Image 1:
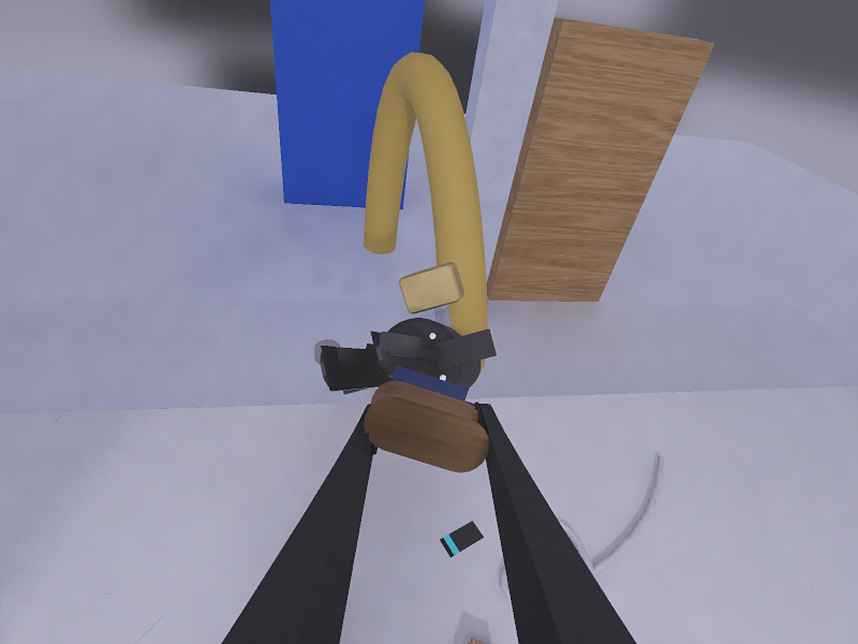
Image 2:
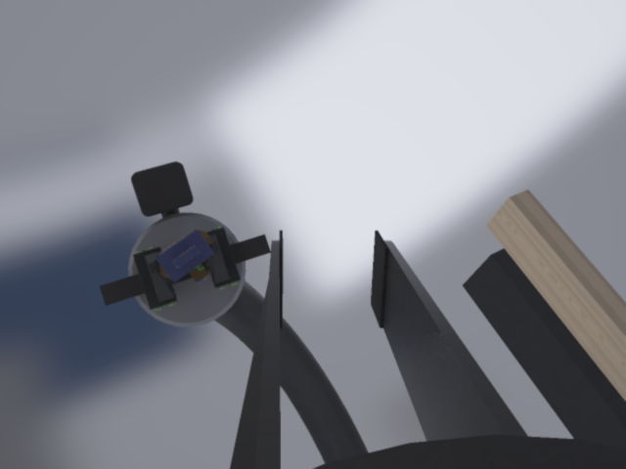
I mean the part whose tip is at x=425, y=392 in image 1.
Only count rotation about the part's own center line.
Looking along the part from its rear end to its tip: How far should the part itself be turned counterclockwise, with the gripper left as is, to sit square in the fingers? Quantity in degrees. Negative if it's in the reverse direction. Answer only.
18

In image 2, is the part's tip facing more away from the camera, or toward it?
toward

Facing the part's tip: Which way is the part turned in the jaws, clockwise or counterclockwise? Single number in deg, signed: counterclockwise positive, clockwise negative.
18
